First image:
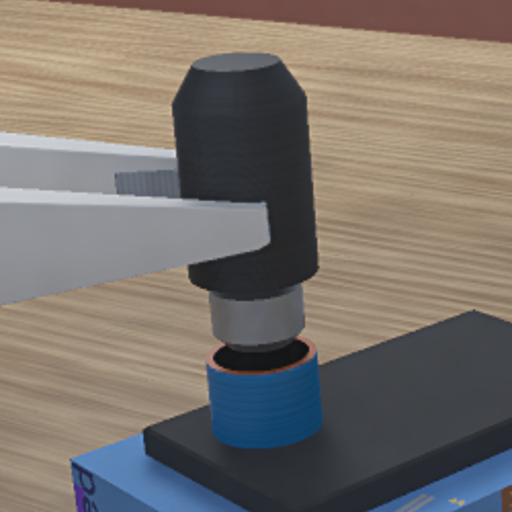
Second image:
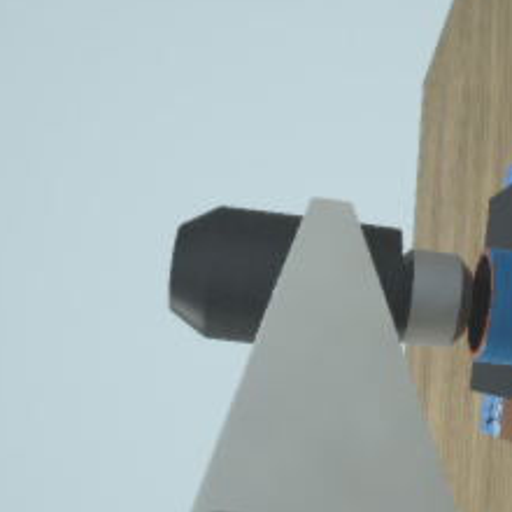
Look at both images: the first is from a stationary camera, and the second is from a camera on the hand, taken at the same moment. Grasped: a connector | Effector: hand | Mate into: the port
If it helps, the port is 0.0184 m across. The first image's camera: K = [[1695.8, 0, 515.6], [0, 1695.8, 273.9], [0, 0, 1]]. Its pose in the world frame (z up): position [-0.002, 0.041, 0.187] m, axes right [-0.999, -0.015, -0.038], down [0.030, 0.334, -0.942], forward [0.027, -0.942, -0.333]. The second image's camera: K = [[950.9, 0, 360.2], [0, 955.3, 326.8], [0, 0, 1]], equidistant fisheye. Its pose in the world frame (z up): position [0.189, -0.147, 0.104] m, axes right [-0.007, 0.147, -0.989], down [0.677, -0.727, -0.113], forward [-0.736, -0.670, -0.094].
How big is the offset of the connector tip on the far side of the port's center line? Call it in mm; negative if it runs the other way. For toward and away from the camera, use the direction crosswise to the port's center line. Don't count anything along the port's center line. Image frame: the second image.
0.1
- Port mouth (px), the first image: (261, 353)
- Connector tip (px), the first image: (260, 340)
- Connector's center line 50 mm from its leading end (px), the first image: (238, 83)
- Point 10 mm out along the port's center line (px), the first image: (256, 304)
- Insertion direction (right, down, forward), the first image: [0.04, 0.94, 0.33]
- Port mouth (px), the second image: (479, 303)
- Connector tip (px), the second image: (465, 303)
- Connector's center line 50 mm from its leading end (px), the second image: (197, 270)
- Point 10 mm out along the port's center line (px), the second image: (426, 297)
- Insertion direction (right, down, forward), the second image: [0.99, 0.11, 0.09]
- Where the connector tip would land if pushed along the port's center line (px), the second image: (478, 304)
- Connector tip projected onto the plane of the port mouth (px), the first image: (261, 353)
